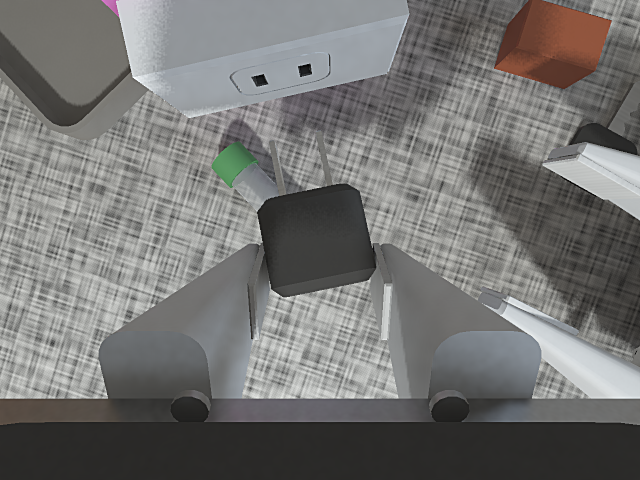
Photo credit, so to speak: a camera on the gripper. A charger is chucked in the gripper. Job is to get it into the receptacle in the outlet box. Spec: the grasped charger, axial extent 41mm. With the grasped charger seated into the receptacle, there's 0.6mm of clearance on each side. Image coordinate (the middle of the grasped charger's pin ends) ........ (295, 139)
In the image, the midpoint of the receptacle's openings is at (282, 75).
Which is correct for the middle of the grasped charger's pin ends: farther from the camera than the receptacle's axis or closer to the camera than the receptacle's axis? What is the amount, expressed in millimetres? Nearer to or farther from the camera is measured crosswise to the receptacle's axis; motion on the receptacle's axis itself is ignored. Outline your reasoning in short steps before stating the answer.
Tip at (295, 139), receptacle at (282, 75)
Gap along the axis ≈ 18.1 mm
Pushed straight in, it lands at (282, 73)
Its miss has a component of 2.2 px closer to the camera
Scale that way ≈ 1.36 px/mm
Offset = 2.2 / 1.36 = 1.6 mm
Answer: 1.6 mm closer
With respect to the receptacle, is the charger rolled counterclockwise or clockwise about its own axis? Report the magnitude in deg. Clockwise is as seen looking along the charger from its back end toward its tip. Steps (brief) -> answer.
Across its tip, its midline runs from (270, 144) to (321, 134)
Matched to the receptacle, that would run from (270, 144) to (321, 133)
So it's rolled about 2° clockwise
Answer: 2° clockwise
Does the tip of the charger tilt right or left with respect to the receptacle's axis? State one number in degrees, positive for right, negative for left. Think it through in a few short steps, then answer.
Tip at (295, 139)
30 mm back along its center line: (317, 246)
If it were straight, that would be at (318, 247)
The difference has a component of 0.8 px left
At about 3.73 px/mm, that's 0.8 / 3.73 = 0.2 mm
Its back end leans asin(0.2 / 30) = 0° that way
Answer: 0
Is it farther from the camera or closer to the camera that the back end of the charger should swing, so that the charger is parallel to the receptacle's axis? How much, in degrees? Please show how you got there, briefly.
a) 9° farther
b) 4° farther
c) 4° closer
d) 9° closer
If it were straight, the charger would be seen about 78° from end-on
It's seen about 69° from end-on
Its back end leans 78 - 69 = 9° closer to the camera, so its tip points farther from the camera
Answer: a
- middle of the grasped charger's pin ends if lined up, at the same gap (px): (296, 140)
